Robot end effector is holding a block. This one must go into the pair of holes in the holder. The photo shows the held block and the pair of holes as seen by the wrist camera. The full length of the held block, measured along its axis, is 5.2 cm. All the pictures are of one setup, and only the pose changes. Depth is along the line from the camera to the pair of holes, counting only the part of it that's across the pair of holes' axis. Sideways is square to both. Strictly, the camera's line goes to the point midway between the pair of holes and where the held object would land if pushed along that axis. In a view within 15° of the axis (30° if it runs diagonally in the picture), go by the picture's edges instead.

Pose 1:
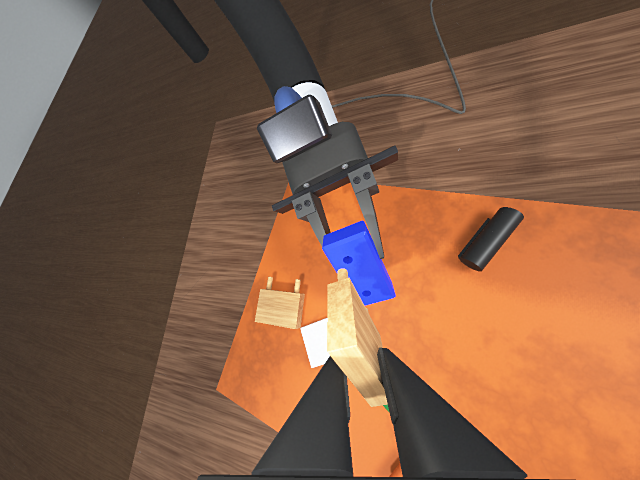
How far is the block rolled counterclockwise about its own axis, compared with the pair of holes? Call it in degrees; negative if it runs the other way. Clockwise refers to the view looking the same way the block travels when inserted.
-2
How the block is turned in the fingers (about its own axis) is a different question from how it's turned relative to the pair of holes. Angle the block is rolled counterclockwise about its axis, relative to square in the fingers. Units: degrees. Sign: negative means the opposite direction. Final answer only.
26
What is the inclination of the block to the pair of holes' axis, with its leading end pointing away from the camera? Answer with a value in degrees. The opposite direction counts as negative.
1
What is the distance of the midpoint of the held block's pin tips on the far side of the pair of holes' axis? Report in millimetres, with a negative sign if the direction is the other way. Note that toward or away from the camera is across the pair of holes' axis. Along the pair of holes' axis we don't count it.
-10

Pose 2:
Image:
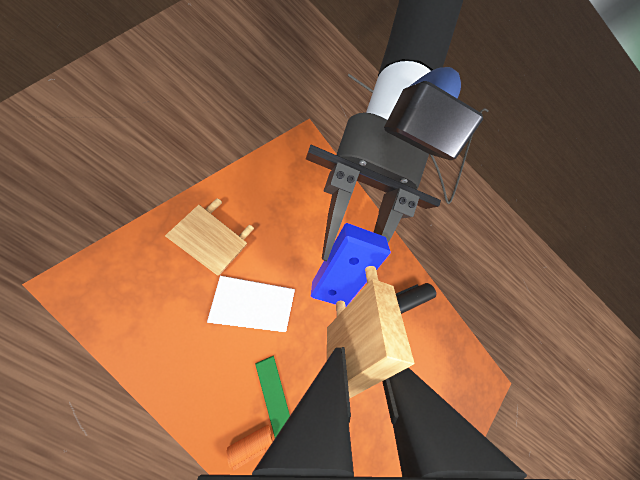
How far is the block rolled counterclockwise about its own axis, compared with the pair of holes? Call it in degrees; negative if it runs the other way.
-3
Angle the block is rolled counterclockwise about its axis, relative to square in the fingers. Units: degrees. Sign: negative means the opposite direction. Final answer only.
-24
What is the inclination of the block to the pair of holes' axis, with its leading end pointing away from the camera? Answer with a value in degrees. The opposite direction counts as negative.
-1
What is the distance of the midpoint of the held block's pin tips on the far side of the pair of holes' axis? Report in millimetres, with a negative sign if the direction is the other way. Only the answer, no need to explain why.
-12

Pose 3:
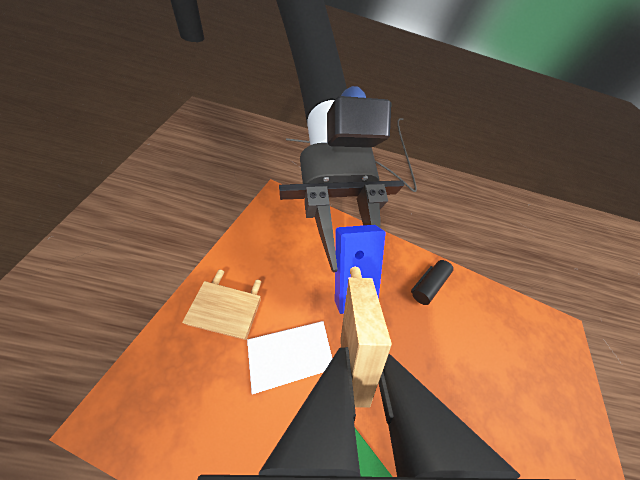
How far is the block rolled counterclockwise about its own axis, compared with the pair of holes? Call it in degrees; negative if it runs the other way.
-2
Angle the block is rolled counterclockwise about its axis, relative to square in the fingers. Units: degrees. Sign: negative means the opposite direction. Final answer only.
-2
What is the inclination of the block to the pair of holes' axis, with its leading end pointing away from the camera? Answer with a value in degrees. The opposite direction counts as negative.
-4
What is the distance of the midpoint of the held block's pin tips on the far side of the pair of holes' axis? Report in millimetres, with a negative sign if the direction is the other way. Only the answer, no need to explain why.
-9

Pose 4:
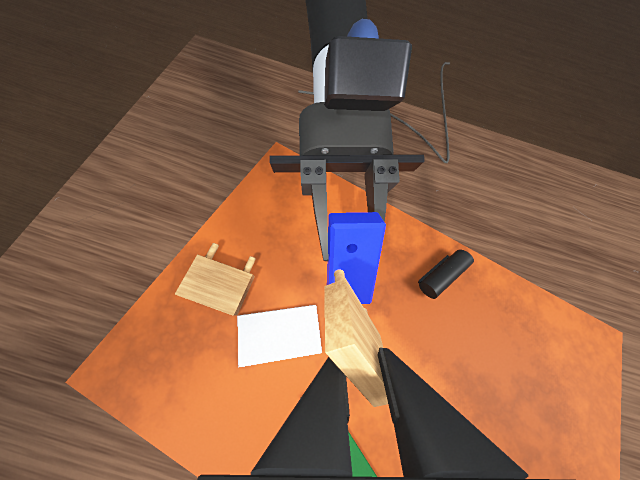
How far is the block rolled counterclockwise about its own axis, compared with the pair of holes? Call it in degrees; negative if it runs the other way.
28
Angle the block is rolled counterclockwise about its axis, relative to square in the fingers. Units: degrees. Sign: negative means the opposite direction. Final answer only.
28
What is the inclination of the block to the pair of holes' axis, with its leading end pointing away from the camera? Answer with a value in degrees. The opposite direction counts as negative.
1
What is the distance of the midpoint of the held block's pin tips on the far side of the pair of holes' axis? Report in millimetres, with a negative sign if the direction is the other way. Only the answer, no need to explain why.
8

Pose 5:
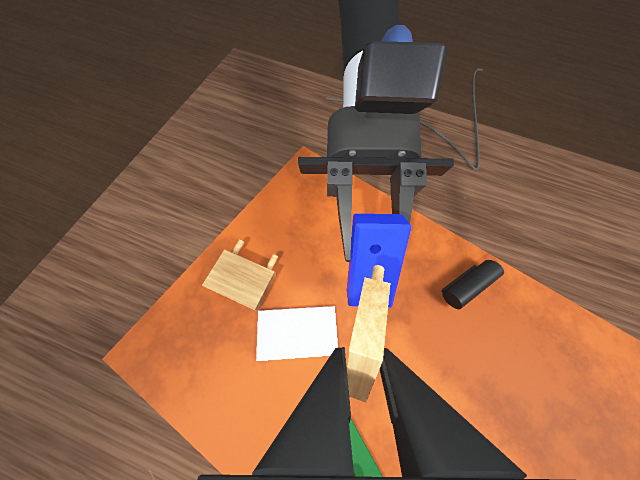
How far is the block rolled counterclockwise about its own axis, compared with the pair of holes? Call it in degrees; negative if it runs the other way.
0
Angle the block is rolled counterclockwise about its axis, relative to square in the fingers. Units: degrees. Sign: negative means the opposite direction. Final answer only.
2
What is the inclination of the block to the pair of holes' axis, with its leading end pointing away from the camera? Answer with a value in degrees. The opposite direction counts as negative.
-5
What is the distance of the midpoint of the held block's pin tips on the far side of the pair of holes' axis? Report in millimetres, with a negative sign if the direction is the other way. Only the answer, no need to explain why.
2

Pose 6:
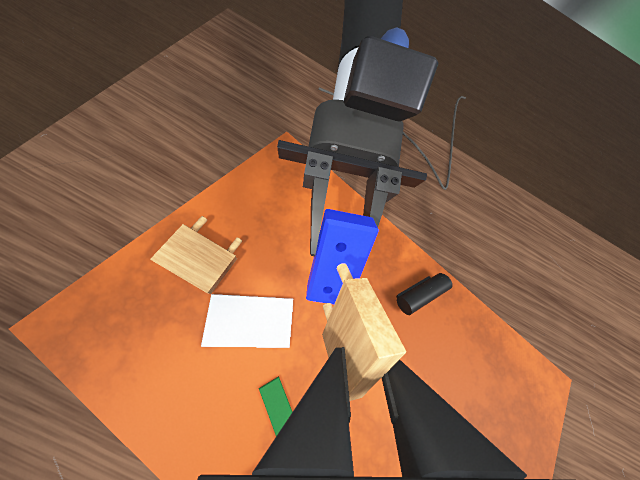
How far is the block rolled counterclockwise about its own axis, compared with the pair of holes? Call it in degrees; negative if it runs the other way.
1
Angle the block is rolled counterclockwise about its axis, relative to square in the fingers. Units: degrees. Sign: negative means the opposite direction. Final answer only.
-12
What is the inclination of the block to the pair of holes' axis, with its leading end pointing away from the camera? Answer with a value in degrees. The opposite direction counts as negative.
-11
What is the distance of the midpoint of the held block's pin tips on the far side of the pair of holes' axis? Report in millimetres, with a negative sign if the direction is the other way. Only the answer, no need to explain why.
3

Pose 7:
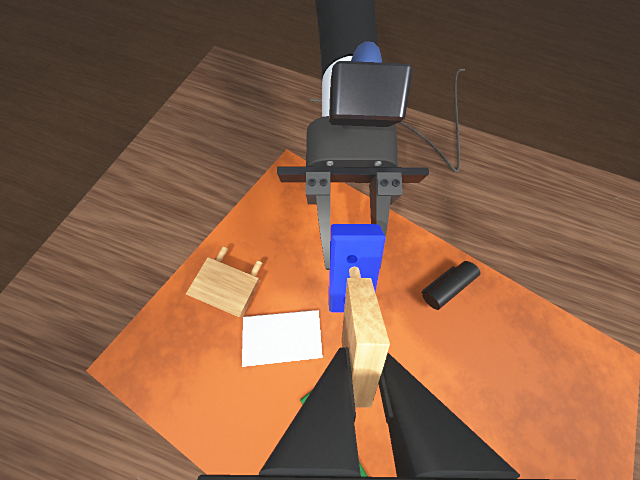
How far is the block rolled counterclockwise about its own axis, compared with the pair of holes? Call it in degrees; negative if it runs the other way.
0
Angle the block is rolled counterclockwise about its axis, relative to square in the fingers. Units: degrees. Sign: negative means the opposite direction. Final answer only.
0
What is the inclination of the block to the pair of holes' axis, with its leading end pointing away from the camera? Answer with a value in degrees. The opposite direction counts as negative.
0
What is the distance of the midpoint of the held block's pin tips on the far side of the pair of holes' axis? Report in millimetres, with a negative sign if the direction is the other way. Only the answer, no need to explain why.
0

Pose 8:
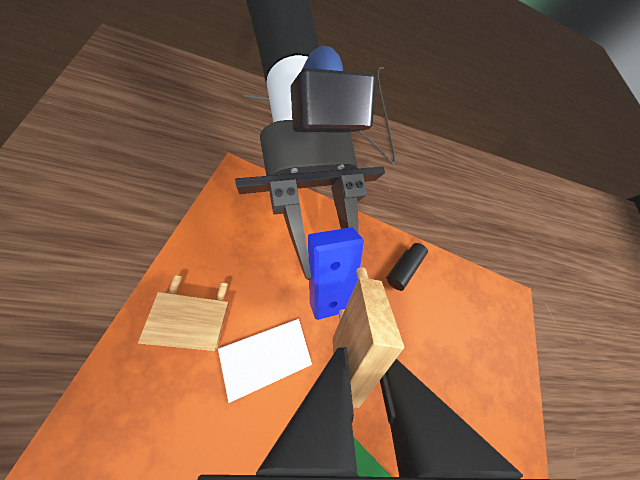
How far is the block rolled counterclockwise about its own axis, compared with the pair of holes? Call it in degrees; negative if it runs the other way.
-13
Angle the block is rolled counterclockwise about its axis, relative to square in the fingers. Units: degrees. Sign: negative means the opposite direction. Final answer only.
-13
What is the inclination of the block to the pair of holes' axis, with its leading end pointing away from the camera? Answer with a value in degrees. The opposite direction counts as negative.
9
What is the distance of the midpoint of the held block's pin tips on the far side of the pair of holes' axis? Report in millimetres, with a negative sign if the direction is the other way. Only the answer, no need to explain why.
-1
